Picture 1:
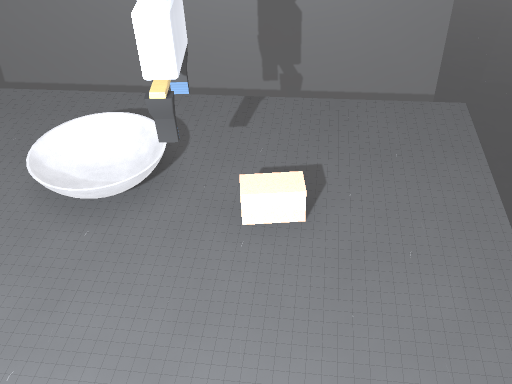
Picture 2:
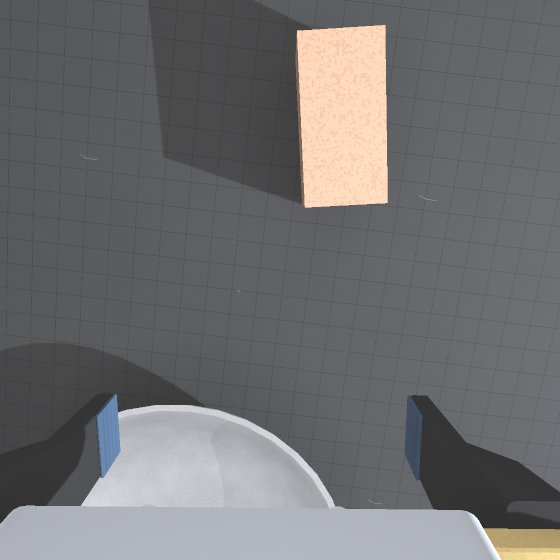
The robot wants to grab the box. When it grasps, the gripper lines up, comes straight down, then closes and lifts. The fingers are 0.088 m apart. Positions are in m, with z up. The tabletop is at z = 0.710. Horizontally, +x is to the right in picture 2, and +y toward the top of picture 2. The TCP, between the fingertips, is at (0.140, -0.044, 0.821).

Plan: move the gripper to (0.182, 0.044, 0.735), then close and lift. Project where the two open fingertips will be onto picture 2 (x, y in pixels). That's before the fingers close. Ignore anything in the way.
(265, 150) and (463, 150)

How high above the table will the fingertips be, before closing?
0.025 m

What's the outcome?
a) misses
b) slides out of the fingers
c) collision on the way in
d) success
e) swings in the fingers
d

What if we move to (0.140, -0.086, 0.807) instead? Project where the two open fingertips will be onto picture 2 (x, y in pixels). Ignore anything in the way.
(139, 514) and (390, 517)

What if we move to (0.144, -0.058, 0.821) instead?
(133, 466) and (415, 468)

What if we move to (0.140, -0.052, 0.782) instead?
(154, 393) and (380, 395)

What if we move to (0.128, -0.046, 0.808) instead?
(95, 411) and (359, 413)

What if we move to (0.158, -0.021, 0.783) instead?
(196, 320) and (432, 320)

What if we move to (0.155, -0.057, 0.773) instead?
(195, 398) and (411, 399)

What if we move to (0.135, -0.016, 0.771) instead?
(143, 299) and (365, 300)

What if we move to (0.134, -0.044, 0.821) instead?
(98, 422) and (384, 424)
